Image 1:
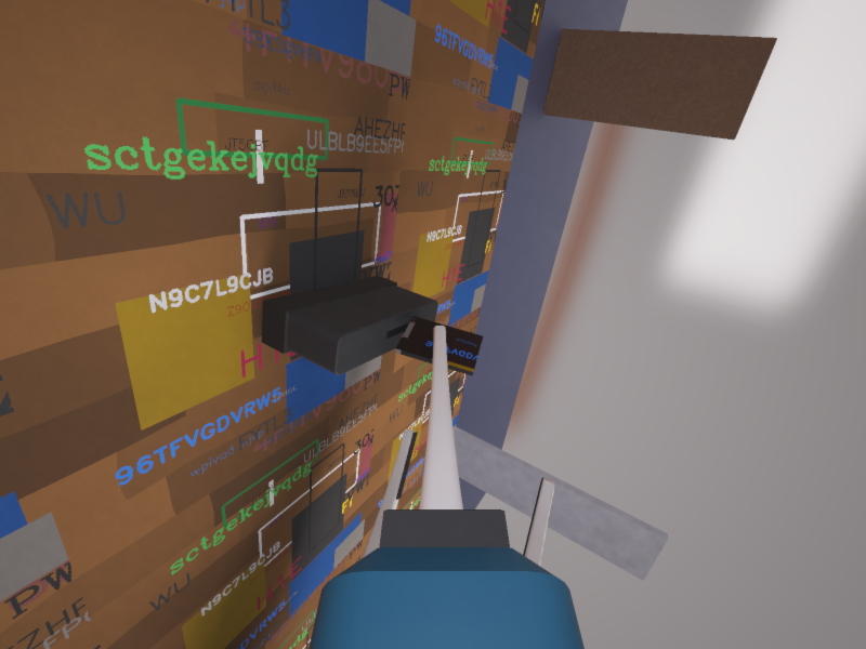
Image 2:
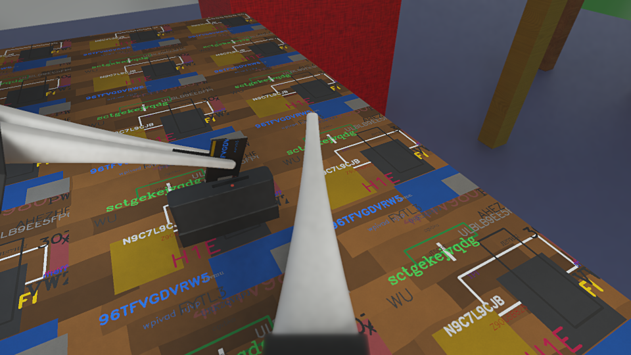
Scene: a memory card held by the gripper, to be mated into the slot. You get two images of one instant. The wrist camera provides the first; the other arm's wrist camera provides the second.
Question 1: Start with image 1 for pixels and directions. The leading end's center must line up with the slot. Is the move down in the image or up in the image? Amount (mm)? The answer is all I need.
up, 2 mm
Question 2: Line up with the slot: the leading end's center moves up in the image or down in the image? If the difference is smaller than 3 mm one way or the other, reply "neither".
neither
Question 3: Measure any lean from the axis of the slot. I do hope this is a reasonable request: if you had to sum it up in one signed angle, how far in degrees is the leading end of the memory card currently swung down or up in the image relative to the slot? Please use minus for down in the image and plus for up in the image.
-6°
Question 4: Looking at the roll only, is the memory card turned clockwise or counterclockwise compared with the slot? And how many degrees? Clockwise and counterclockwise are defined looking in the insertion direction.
counterclockwise, 15°
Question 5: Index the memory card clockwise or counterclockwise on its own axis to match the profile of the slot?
clockwise
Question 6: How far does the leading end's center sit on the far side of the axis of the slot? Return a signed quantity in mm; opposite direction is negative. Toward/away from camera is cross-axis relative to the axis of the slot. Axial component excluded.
-5
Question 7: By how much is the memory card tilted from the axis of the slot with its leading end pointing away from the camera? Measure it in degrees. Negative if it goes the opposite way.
-18
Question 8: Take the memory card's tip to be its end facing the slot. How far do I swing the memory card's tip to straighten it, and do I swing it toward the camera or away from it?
18°, away from the camera
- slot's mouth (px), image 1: [404, 328]
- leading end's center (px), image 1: [404, 333]
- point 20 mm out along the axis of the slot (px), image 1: [443, 344]
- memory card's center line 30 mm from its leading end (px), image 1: [473, 353]
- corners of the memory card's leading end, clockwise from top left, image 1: [413, 315], [412, 319], [394, 352], [395, 348]
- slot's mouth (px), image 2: [230, 181]
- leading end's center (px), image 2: [221, 178]
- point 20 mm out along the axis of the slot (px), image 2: [225, 158]
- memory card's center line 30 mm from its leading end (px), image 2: [229, 141]
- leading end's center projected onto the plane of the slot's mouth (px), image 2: [222, 183]
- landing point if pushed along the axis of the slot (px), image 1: [397, 330]
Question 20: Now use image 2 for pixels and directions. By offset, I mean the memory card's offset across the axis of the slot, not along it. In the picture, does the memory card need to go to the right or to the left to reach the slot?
It needs to go to the right.
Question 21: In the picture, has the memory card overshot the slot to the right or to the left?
It has overshot to the left.
